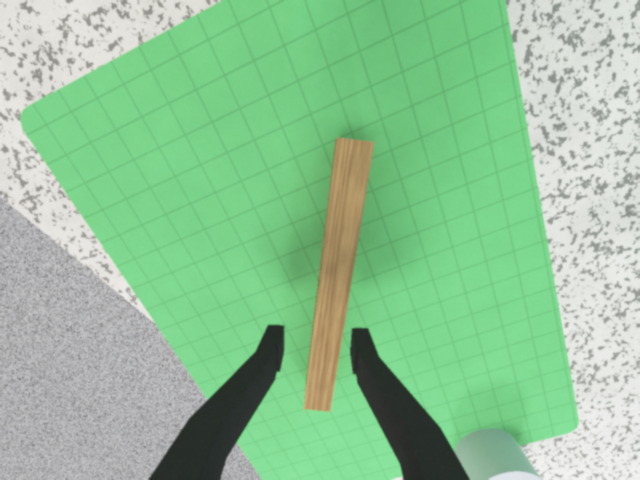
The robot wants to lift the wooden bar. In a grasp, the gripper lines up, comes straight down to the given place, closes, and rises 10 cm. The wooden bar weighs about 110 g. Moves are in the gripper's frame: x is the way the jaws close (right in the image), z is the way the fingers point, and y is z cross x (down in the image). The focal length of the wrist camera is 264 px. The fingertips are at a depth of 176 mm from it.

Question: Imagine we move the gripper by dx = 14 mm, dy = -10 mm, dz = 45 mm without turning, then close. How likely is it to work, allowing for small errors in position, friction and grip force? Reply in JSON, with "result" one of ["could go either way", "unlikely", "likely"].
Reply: {"result": "likely"}
